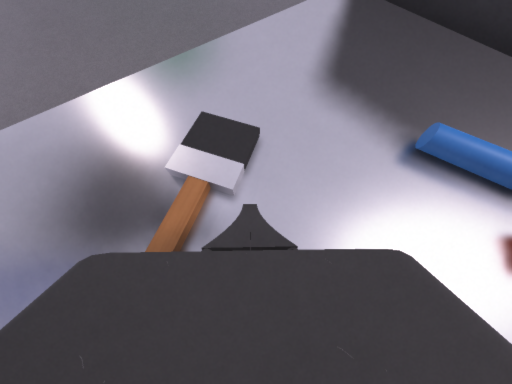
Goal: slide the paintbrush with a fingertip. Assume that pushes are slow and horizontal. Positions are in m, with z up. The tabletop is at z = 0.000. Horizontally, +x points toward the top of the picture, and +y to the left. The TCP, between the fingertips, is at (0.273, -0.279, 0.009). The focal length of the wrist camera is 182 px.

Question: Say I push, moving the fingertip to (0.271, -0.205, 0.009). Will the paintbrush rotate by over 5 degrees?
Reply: Yes
